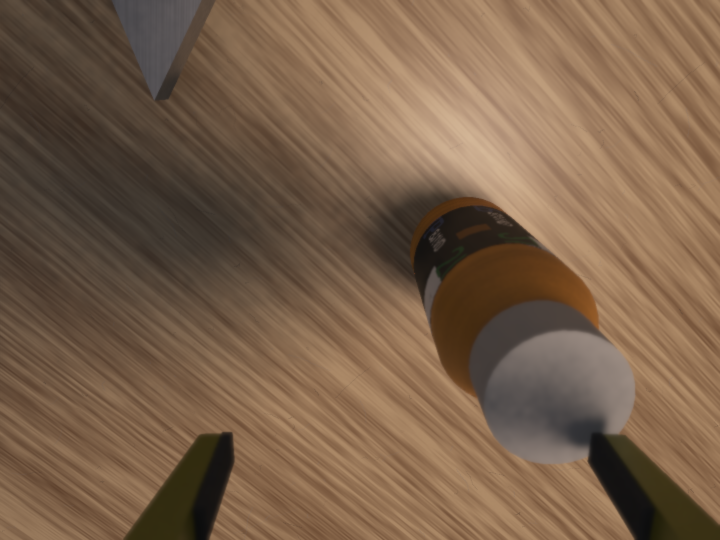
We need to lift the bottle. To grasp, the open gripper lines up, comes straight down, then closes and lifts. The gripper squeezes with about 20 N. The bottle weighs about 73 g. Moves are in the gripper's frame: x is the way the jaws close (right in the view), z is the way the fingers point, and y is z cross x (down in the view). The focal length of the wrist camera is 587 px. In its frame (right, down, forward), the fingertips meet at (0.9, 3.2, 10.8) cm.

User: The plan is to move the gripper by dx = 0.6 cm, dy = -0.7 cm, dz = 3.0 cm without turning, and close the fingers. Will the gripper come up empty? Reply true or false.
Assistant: true

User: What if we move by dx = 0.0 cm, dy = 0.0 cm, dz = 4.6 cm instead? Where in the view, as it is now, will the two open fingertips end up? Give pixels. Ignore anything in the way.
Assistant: (270, 341) and (523, 341)

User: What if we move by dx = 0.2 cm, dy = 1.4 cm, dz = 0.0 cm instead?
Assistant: (250, 509) and (591, 509)

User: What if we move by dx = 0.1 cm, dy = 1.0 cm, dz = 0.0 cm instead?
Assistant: (240, 491) and (585, 491)

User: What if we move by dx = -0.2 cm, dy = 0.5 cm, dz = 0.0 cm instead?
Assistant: (222, 467) and (572, 468)
